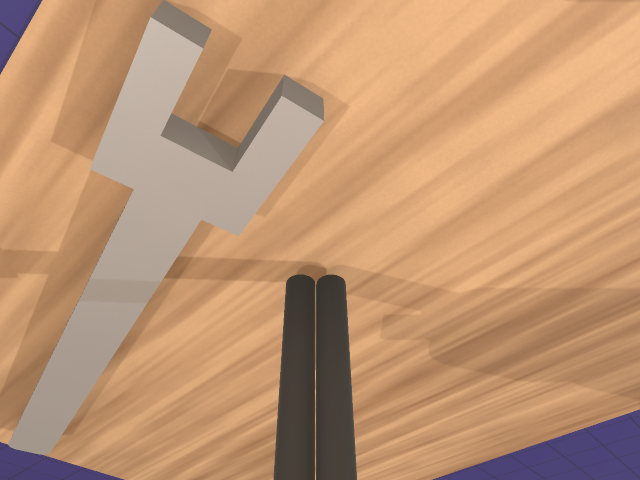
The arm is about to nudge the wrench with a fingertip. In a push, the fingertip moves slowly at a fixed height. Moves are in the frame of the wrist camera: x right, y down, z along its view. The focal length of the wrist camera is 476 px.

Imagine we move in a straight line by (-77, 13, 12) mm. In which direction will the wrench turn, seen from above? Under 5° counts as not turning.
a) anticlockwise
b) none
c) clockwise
b

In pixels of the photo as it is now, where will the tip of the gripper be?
(82, 320)

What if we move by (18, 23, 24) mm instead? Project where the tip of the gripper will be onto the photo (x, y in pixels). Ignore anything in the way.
(366, 342)

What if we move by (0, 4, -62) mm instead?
(312, 334)
